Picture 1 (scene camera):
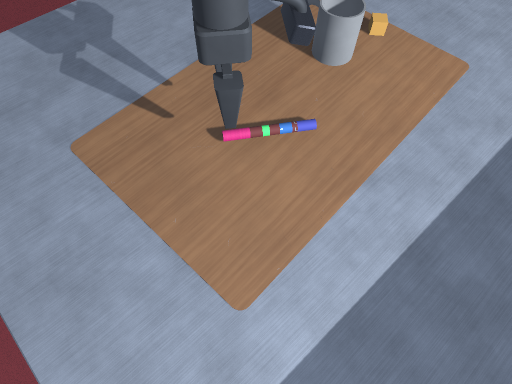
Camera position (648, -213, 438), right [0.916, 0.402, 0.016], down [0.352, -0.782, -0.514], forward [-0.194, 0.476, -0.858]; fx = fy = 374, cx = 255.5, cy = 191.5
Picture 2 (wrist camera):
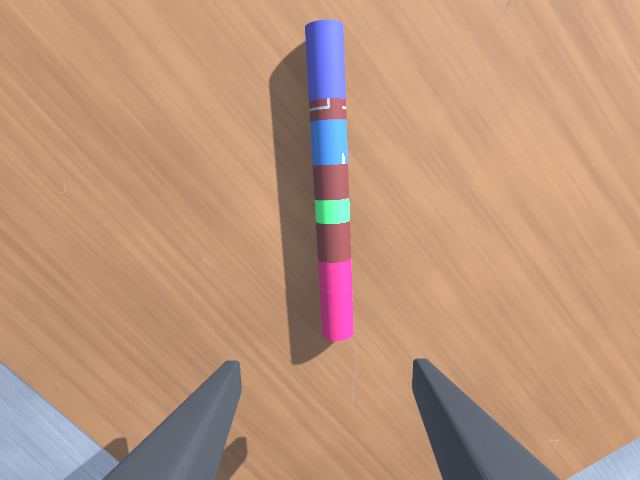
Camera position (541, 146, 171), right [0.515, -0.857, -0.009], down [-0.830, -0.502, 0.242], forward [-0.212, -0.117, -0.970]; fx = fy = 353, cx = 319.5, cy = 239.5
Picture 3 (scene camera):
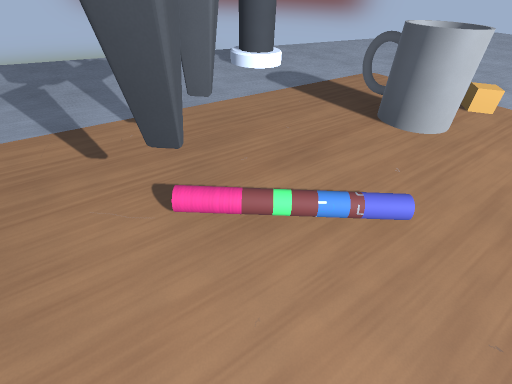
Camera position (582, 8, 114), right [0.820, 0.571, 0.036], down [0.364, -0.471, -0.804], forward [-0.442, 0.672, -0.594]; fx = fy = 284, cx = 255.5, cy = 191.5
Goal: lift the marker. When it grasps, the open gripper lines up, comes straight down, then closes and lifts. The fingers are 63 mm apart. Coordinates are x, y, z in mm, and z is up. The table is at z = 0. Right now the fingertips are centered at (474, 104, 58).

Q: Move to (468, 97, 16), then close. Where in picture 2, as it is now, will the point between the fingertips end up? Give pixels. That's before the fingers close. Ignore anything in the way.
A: (331, 338)

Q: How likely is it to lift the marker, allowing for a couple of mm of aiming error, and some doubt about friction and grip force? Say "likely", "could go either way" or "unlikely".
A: unlikely

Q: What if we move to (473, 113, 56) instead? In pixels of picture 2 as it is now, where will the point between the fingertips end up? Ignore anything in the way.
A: (303, 360)

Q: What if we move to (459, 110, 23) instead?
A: (297, 347)

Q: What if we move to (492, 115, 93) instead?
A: (327, 386)

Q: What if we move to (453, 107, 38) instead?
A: (293, 379)
